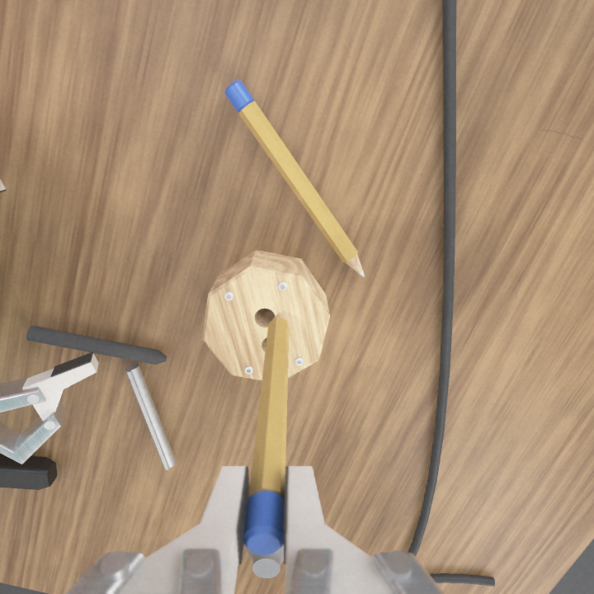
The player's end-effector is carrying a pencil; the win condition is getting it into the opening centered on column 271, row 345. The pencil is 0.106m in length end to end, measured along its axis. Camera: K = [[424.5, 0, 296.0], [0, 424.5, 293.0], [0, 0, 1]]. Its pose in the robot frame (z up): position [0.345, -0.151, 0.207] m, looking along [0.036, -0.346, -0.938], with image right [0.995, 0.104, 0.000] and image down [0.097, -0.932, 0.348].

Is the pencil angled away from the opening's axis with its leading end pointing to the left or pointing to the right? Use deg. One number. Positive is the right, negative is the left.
-1

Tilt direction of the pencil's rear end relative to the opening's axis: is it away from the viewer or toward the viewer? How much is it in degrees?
5° away

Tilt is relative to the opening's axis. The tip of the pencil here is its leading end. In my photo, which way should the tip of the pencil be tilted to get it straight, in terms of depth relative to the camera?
Away from the camera

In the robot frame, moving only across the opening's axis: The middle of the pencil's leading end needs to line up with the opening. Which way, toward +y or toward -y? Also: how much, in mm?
19.5 mm -y

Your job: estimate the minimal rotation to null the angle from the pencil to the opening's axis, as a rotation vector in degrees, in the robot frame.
[-5, -1, 0]

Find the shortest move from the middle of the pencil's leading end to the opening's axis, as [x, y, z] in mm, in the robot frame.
[-2.2, -19.5, 0.0]

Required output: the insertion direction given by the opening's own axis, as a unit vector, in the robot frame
[0.00, 0.00, -1.00]

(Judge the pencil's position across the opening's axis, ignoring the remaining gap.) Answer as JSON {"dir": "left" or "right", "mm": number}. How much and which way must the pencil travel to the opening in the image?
{"dir": "left", "mm": 2.0}

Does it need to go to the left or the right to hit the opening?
left

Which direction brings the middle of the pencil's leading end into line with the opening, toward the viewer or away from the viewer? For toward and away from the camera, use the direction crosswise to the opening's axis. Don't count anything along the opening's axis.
away

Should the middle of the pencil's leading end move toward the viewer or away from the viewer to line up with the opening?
away

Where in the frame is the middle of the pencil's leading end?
[279, 312]

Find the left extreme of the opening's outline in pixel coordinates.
[261, 344]

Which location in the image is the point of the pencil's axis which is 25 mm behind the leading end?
[277, 342]

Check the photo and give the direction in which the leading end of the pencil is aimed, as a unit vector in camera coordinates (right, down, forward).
[0.00, -0.42, 0.91]

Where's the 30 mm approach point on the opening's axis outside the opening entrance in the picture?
[267, 380]

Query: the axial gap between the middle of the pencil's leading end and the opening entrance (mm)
5.6

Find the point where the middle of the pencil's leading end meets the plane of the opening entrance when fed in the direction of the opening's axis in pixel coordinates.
[280, 307]

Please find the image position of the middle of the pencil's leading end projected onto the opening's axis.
[271, 351]

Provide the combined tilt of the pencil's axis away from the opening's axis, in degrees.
5
